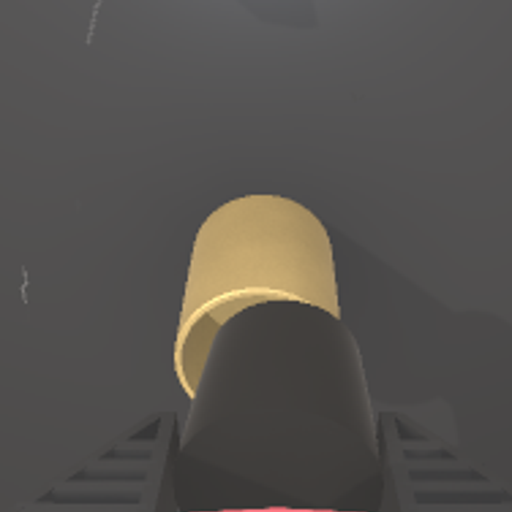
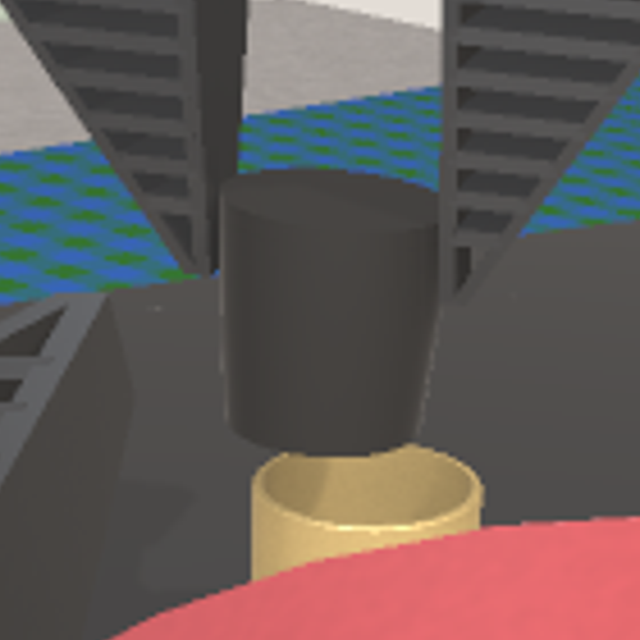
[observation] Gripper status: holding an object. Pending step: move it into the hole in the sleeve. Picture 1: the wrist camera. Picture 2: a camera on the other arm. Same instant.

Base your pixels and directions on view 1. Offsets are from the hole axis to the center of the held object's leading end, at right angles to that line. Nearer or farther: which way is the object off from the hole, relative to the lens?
Nearer
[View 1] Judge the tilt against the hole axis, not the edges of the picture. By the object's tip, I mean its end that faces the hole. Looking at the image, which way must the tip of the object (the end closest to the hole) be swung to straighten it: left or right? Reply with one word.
left
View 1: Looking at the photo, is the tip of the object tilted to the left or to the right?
To the right.
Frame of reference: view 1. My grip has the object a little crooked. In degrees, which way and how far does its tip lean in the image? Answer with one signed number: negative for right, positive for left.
-2°
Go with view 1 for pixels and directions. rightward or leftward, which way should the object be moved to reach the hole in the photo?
leftward
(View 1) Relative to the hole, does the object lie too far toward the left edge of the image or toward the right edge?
It lies too far toward the right edge.
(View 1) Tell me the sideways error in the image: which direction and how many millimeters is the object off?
Right, 4.8 mm
